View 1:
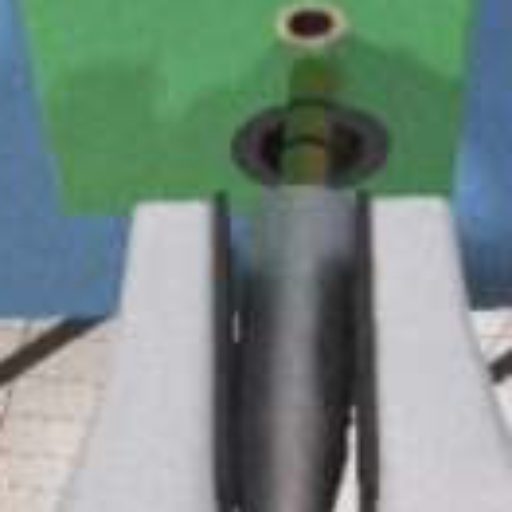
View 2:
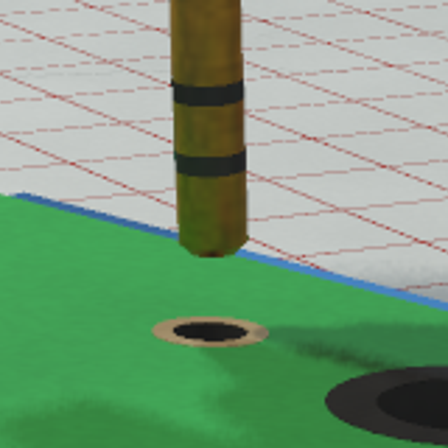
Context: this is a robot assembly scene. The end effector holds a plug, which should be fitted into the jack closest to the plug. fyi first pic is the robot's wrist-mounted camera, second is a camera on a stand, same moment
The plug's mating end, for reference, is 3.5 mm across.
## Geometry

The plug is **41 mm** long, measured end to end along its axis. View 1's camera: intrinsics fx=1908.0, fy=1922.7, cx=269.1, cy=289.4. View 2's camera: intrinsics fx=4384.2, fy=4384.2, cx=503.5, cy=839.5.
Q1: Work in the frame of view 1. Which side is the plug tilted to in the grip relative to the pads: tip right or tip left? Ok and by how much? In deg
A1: Right, 4°
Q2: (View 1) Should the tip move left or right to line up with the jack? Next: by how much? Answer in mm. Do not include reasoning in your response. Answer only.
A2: 0 mm
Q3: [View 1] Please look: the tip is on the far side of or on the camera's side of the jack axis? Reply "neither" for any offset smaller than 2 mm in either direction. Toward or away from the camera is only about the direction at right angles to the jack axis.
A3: neither
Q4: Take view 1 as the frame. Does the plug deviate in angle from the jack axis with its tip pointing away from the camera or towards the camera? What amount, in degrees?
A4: 0°
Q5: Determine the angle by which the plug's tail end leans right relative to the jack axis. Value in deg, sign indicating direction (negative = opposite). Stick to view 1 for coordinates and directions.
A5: -4
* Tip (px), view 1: x=312, y=65
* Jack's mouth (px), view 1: x=310, y=23
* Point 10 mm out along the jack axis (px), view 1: x=313, y=127
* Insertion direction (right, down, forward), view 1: [-0.01, -0.86, 0.50]
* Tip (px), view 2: x=213, y=250
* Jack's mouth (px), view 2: x=210, y=332
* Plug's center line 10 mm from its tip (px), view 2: x=206, y=50
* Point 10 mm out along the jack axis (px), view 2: x=214, y=133
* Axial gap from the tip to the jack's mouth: 4 mm
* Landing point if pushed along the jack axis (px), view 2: x=212, y=332
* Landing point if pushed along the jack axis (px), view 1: x=311, y=23
